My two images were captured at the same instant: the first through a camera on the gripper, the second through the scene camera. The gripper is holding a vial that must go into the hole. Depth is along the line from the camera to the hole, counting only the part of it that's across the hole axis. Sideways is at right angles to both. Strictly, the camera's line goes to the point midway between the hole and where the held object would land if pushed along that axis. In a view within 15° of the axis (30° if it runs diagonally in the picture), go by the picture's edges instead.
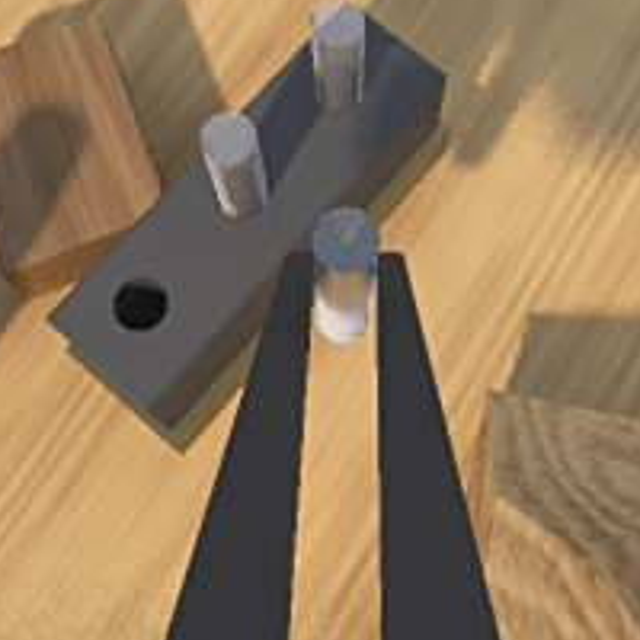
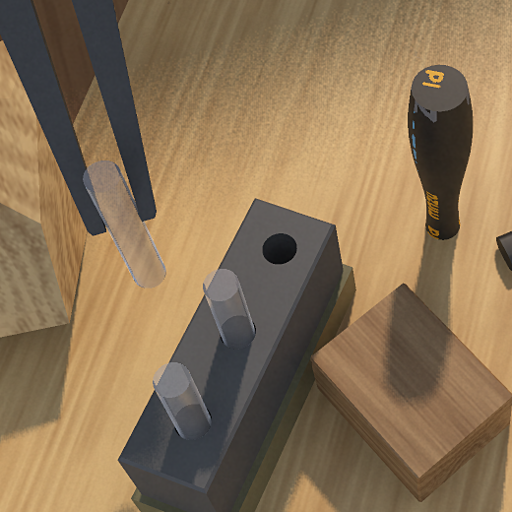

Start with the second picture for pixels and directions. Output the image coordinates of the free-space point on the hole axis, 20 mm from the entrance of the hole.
(271, 216)

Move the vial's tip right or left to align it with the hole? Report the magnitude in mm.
right, 37 mm

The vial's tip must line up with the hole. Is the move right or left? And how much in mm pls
right, 37 mm

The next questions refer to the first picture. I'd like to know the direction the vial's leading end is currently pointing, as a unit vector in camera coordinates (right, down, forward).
[-0.03, 0.34, 0.94]

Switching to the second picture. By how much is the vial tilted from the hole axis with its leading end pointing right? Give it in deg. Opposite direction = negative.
+1

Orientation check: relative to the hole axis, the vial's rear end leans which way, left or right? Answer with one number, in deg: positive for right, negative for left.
-1

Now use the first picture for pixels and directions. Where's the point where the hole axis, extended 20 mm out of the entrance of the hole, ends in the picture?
(121, 279)

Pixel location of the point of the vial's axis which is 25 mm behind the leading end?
(344, 287)

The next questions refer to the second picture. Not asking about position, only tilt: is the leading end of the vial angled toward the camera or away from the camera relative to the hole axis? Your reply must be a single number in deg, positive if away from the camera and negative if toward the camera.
0

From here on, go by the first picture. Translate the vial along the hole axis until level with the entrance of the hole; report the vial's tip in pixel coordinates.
(342, 320)

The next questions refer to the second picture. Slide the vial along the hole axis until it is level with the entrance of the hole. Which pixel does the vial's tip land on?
(152, 278)

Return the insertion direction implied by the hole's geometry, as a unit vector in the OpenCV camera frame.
[-0.01, 0.52, 0.86]

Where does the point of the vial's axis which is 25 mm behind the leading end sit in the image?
(130, 234)

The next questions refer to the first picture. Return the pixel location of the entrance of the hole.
(140, 304)

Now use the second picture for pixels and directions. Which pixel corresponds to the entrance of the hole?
(279, 248)

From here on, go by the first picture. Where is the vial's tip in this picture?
(342, 317)

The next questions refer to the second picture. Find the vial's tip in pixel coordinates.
(150, 274)

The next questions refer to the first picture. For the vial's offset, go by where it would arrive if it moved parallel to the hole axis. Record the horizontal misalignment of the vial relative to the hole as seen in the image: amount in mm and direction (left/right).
37 mm right

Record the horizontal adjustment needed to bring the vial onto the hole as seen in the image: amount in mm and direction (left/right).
37 mm left
